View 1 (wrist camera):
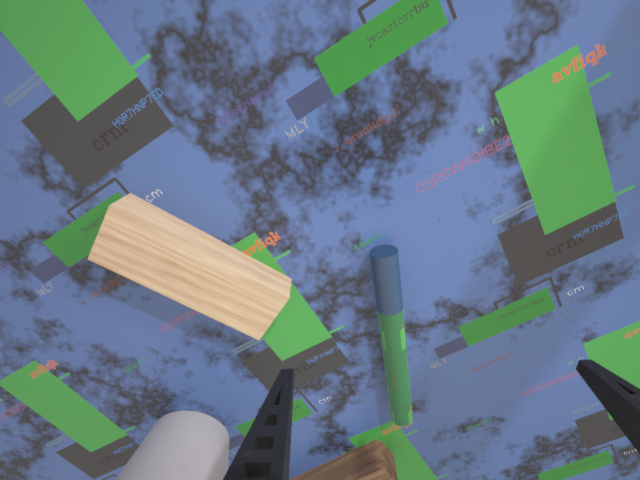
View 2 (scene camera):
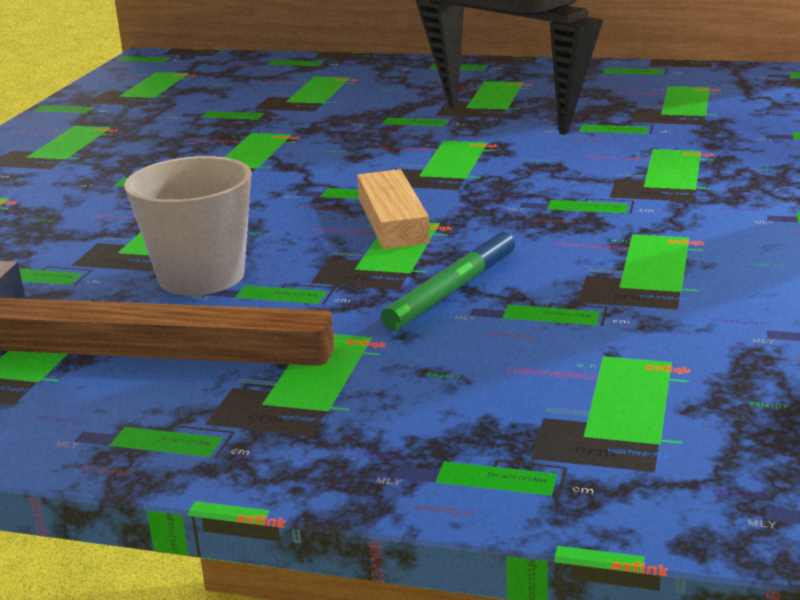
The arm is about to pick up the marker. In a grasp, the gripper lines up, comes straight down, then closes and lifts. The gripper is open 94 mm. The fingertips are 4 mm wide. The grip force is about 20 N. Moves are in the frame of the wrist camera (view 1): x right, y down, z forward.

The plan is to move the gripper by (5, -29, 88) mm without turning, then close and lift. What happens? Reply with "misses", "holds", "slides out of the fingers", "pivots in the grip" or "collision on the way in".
holds

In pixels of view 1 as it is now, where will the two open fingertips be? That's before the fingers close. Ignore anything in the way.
(314, 265) and (474, 260)

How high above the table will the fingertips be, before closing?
8 mm

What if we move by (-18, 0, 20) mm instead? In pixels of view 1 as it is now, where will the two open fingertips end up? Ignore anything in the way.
(252, 353) and (494, 346)

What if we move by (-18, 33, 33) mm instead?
(258, 420) and (478, 414)

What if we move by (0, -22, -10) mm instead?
(291, 312) and (600, 302)

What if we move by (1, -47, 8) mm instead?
(297, 232) and (562, 224)

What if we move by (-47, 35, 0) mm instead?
(151, 479) and (434, 471)

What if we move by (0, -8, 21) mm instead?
(298, 331) and (538, 324)

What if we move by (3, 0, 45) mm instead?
(308, 335) and (511, 329)
